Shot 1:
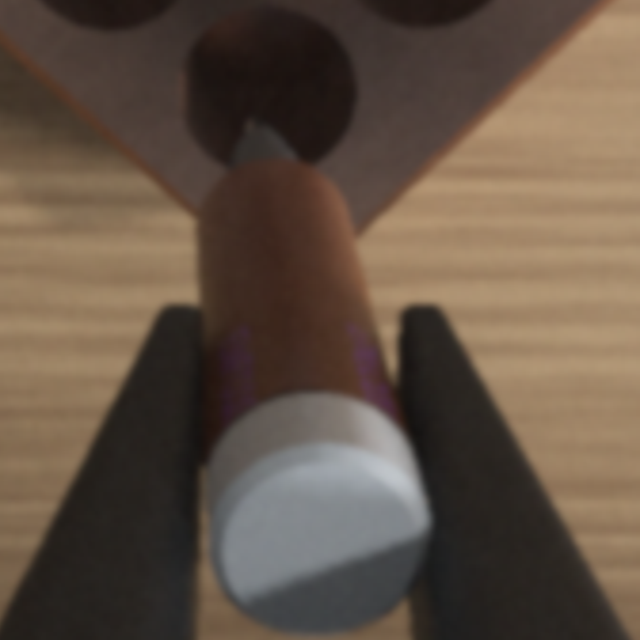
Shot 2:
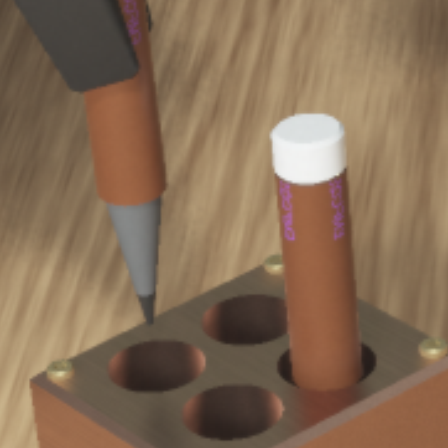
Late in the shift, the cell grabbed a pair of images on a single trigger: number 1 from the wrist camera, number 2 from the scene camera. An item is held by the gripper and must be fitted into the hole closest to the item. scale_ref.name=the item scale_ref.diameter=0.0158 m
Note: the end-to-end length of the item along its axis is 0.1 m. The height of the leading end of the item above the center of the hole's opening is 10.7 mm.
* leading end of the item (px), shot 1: (256, 123)
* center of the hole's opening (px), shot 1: (267, 93)
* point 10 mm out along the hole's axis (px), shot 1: (268, 117)
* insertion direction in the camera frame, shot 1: [0.00, -0.34, 0.94]
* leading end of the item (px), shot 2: (150, 323)
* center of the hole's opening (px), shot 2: (156, 365)
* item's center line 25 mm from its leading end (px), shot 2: (138, 231)
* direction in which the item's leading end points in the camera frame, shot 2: [0.15, 0.82, 0.55]
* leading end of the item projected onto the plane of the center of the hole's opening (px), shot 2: (154, 362)
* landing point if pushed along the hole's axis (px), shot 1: (256, 97)
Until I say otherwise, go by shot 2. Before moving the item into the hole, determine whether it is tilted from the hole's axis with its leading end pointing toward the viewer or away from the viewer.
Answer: away
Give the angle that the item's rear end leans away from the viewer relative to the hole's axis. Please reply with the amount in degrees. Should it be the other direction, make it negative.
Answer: -2.7
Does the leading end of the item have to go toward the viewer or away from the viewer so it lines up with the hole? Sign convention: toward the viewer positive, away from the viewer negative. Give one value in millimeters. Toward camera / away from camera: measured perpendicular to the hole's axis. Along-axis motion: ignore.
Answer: 1.5
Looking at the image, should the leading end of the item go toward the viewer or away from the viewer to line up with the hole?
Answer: toward
